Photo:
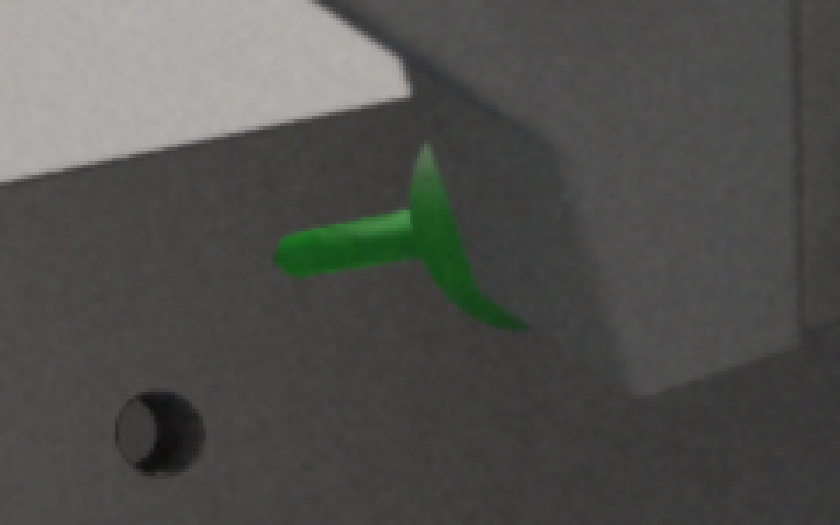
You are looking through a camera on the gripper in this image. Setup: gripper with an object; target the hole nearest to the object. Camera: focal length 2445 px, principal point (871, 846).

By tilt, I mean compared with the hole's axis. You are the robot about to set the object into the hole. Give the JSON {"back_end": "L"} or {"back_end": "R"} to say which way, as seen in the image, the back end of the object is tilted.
{"back_end": "R"}
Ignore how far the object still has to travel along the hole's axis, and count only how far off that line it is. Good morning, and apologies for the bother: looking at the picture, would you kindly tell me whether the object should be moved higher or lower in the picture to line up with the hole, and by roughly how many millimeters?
Lower, by 9.2 mm
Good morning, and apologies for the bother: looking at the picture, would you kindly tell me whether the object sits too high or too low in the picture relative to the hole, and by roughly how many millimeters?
Too high, by 9.2 mm
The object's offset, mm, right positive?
5.7 mm
